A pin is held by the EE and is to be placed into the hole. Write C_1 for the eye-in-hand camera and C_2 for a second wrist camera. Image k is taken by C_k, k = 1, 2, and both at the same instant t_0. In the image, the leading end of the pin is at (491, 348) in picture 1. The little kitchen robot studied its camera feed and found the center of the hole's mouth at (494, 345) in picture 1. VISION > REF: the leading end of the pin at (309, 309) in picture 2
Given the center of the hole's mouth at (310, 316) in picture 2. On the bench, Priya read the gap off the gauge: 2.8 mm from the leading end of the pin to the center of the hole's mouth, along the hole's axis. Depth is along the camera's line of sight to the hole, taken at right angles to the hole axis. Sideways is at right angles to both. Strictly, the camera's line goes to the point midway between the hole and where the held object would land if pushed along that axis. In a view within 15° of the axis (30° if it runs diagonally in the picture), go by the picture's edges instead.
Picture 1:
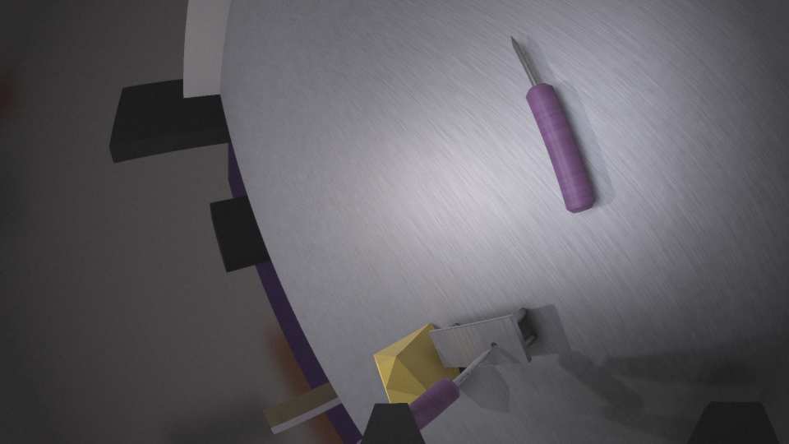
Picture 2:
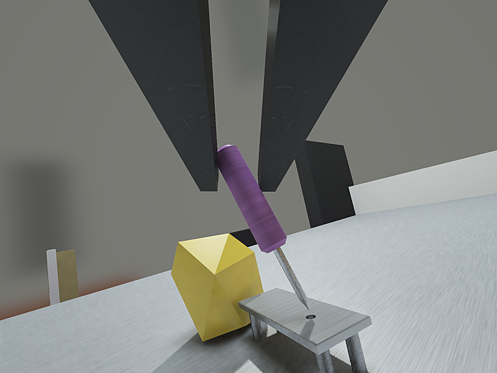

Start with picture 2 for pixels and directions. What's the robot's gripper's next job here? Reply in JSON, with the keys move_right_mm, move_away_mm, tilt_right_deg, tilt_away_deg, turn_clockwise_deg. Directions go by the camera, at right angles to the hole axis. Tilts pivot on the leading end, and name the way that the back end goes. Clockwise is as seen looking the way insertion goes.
{"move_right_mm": 0.0, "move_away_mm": 0.2, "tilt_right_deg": 17, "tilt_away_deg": -5, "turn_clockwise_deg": 0}
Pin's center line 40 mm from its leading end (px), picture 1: (429, 405)
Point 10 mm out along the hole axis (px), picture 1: (482, 356)
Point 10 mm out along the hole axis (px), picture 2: (304, 290)
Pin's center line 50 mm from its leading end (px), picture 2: (250, 198)
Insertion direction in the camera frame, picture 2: [0.19, 0.97, -0.14]
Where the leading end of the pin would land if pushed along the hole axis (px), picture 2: (310, 317)
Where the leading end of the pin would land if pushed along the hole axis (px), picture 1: (494, 346)
